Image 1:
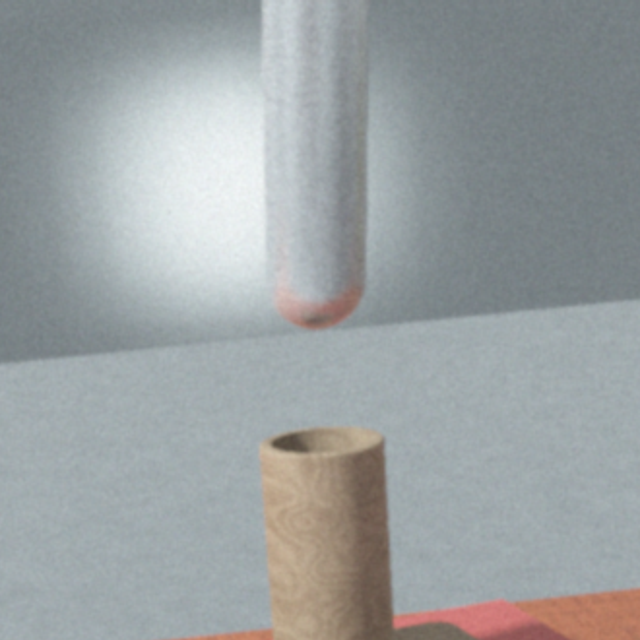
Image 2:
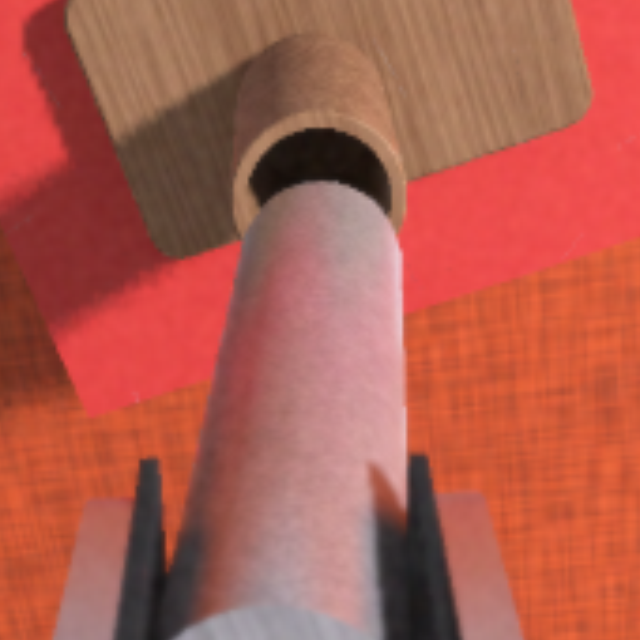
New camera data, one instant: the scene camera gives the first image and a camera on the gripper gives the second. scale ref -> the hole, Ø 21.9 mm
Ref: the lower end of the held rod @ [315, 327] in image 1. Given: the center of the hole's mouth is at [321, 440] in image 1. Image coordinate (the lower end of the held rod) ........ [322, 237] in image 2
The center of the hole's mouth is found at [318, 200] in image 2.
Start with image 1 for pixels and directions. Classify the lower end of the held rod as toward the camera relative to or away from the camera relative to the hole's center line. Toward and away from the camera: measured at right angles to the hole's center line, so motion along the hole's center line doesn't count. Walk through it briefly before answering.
Image 1: tip at [315, 327], hole at [321, 440]
Image 2: tip at [322, 237], hole at [318, 200]
Let g be the gap along the axis, d the offset away from image 1's camera, and s the offset to the right in image 1
s ≈ 0.2 mm
In image 1 it looks 23.4 mm out along the axis: 0.97 g + 0.23 d = 23.4
In image 2 it looks 4.9 mm out along the axis: 0.31 g + 0.95 d - 0.11 s = 4.9
Solving: g = 24.8 mm, d = -2.9 mm
Answer: Toward

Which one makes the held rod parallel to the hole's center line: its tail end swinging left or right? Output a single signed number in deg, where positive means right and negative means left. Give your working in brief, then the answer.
Tip at [315, 327]
50 mm back along its center line: [315, 78]
If it were straight, that would be at [300, 79]
The difference has a component of 15.2 px right
At about 5.04 px/mm, that's 15.2 / 5.04 = 3.0 mm
Its tail end leans asin(3.0 / 50) = 3° that way, so its tip points left
Answer: -3
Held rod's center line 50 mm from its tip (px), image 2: [307, 394]
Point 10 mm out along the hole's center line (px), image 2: [320, 222]
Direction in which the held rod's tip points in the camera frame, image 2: [0.06, -0.52, 0.85]
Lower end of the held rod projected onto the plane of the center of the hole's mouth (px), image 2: [317, 182]
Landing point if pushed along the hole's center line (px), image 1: [322, 443]
